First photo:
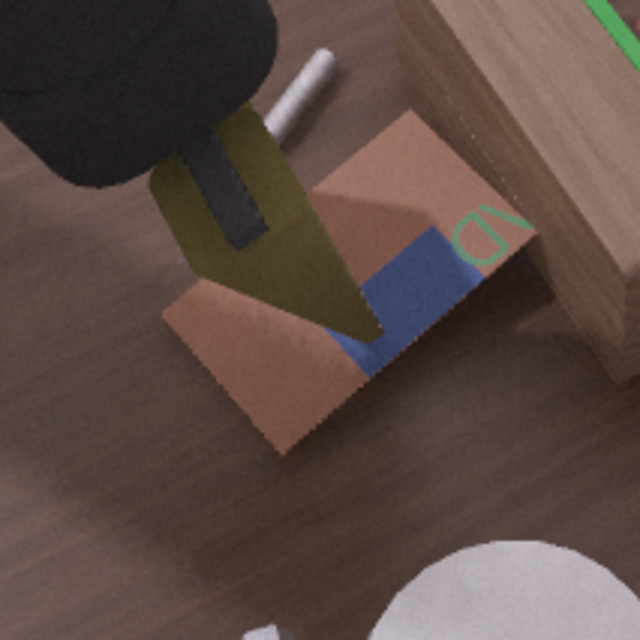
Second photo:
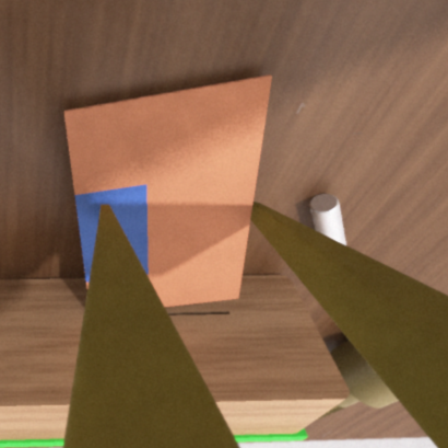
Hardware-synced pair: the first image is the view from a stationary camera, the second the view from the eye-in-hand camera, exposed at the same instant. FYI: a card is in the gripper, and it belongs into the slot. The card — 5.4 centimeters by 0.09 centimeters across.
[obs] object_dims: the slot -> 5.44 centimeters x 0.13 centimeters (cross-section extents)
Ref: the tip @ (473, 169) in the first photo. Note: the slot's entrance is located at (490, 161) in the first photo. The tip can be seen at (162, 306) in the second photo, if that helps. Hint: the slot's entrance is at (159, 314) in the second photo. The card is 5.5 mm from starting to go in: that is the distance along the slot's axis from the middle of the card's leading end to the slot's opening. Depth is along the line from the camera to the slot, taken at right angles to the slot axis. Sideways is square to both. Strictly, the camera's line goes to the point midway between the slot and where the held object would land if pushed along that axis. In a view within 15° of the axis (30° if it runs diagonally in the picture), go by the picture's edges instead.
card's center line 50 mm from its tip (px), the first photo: (329, 290)
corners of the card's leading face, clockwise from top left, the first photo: (413, 111), (534, 228), (535, 229), (414, 113)
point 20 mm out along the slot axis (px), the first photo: (425, 191)
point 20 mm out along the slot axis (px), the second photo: (173, 284)
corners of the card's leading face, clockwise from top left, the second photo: (94, 313), (233, 297), (234, 299), (94, 315)
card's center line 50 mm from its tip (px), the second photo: (163, 200)
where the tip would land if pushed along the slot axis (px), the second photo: (159, 314)
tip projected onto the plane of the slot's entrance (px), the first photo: (490, 161)
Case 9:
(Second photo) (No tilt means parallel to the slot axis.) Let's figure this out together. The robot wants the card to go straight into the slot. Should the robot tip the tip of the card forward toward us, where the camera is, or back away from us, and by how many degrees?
Back away from us, 2 degrees.
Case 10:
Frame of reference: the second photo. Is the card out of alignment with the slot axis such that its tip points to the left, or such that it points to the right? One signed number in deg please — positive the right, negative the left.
15
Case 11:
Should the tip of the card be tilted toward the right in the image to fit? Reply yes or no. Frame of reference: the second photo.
no
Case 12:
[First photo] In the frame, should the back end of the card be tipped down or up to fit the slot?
up
